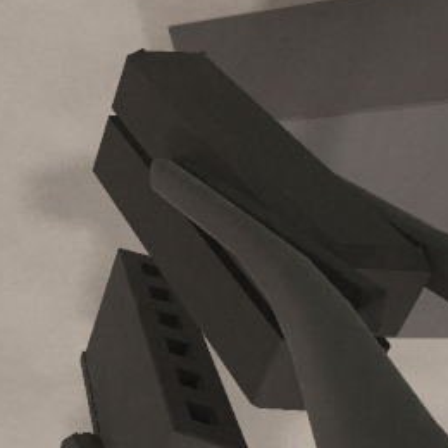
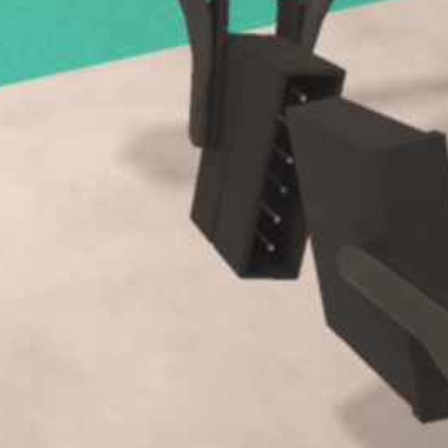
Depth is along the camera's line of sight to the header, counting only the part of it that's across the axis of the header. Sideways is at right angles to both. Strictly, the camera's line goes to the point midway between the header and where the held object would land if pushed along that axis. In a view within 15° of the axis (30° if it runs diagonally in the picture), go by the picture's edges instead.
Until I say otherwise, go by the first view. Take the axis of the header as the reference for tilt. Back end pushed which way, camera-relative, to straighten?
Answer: Away from the camera.
